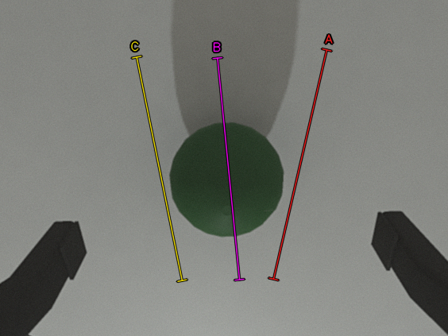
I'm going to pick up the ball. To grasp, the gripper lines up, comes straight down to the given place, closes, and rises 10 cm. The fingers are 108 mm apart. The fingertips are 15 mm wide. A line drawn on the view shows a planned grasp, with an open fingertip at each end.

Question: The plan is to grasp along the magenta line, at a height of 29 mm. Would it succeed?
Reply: Yes.
